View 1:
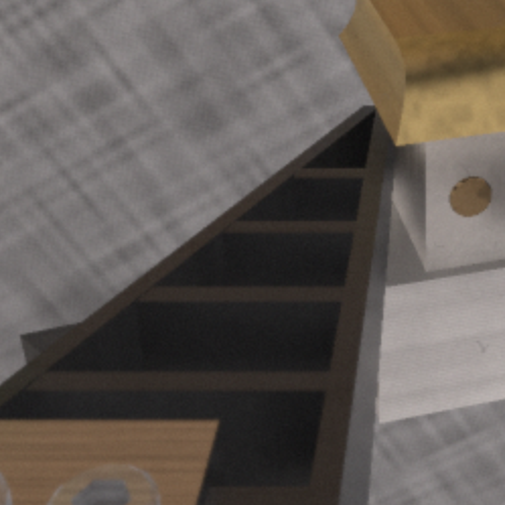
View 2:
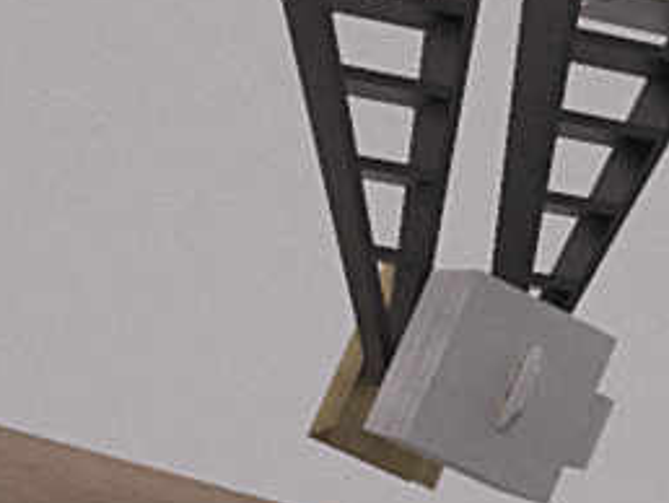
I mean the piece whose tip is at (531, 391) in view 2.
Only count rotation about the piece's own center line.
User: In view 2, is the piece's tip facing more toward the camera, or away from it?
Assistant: toward
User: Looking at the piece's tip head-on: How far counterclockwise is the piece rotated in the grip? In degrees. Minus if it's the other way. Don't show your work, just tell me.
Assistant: -16
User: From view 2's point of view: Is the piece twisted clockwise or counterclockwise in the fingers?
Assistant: clockwise
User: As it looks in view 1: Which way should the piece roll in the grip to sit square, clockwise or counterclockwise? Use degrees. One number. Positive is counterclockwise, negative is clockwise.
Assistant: -16
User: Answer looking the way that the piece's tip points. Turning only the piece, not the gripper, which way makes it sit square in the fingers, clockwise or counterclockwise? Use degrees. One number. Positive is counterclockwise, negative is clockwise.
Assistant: -16
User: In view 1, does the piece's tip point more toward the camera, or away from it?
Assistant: away
